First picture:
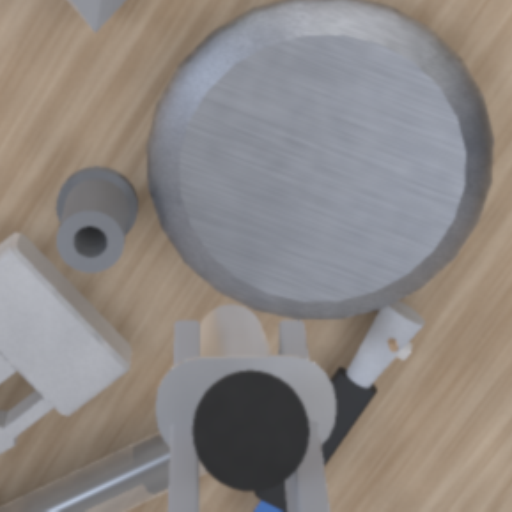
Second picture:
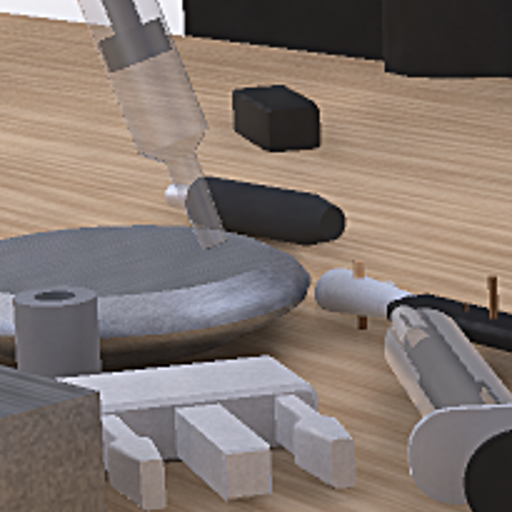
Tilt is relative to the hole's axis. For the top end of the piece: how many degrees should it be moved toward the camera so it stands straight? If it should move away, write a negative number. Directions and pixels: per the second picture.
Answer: +9°
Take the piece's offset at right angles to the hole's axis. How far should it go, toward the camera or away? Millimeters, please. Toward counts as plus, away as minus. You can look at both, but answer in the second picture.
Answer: +19 mm
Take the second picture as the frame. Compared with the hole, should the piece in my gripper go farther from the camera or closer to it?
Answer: It should go closer to the camera.
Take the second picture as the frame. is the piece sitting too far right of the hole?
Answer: yes
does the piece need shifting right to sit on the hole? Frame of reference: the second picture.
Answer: no
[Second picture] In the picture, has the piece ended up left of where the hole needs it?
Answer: No
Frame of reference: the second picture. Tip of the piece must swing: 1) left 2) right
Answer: 1
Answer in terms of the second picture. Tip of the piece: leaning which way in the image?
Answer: Right
